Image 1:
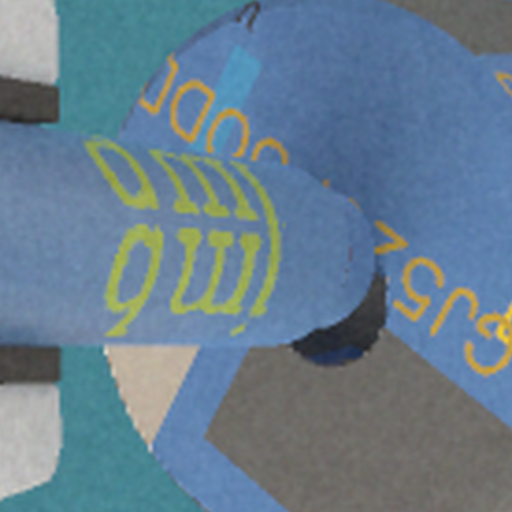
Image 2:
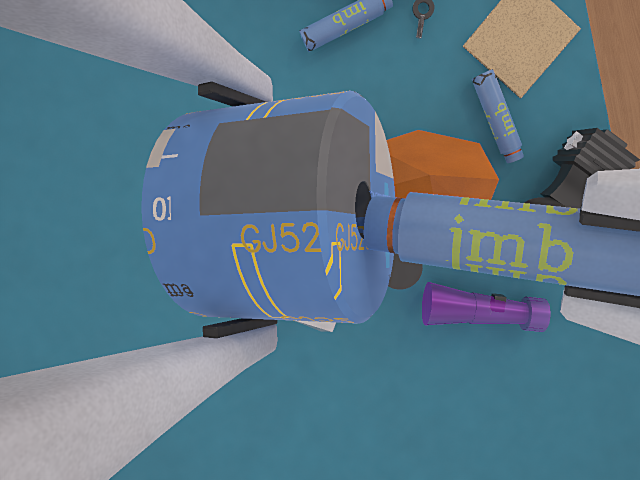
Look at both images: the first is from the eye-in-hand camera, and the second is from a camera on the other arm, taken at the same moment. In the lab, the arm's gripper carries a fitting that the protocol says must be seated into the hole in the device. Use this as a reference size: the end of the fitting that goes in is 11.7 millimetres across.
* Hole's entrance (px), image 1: (325, 294)
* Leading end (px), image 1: (317, 258)
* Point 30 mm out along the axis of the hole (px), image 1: (100, 341)
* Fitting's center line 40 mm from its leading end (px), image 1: (21, 235)
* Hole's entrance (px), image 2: (364, 210)
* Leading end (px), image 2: (371, 222)
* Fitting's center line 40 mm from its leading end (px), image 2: (575, 247)
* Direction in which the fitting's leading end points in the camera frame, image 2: [-0.92, -0.13, 0.36]
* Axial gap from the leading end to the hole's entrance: 0.9 mm
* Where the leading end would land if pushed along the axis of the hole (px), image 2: (367, 222)
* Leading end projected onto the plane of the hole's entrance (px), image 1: (323, 257)

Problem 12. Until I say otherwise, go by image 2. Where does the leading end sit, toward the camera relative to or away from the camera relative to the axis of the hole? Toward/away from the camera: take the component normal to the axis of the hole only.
Away

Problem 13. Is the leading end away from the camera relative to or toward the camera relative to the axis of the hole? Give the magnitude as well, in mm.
Away, 1.7 mm

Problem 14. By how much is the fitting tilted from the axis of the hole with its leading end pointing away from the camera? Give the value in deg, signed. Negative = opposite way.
-1

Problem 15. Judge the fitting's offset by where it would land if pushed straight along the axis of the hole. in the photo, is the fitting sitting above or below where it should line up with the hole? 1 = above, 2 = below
2

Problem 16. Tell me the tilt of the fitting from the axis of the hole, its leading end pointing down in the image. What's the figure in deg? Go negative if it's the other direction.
-9

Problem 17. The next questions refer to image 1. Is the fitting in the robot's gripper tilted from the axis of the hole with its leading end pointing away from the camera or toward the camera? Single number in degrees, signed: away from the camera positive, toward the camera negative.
5
